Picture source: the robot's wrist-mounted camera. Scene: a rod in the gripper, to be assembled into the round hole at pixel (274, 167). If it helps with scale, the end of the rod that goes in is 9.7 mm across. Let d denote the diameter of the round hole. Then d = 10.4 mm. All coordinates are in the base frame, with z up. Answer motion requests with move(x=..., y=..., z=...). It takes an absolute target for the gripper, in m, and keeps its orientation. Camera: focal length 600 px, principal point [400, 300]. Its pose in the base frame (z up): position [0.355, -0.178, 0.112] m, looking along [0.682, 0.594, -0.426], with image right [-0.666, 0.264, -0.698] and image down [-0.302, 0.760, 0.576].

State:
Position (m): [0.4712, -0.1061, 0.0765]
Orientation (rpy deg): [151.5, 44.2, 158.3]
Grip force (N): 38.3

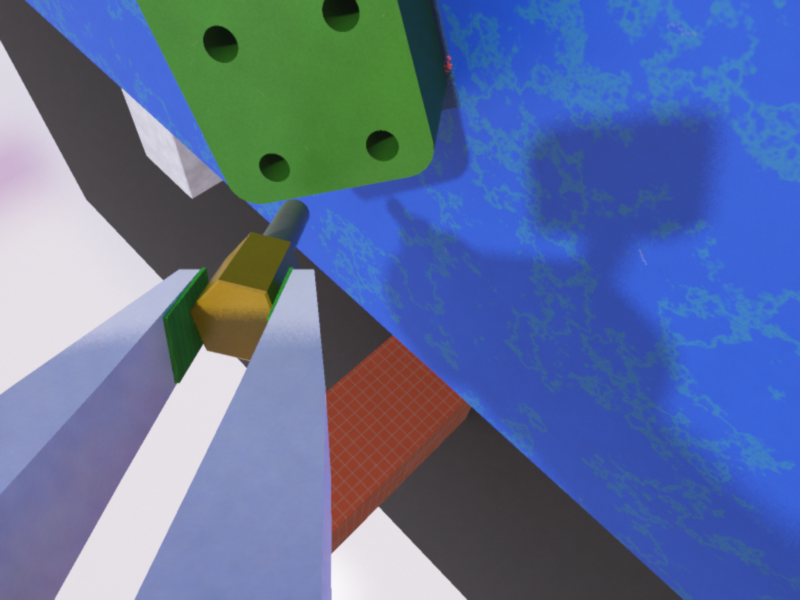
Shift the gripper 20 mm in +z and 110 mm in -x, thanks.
move(x=0.3612, y=-0.1061, z=0.0965)
